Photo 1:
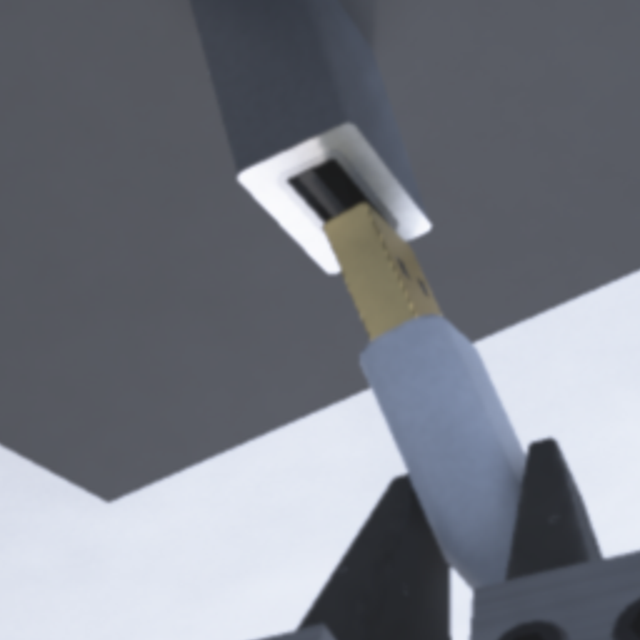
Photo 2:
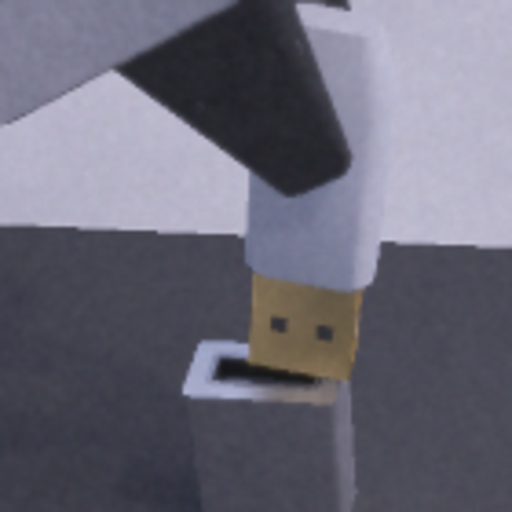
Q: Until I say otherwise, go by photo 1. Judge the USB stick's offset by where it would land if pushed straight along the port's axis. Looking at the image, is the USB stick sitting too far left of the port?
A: No

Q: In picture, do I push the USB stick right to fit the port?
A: No

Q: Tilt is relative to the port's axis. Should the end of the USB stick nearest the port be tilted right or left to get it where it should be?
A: right

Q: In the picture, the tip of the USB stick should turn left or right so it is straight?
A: right

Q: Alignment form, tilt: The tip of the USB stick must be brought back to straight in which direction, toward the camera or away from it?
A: The tip must be brought back 7.3° away from the camera.

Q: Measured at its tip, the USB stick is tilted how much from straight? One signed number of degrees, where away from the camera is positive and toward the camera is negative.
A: -7.3°

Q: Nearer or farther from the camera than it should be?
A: farther
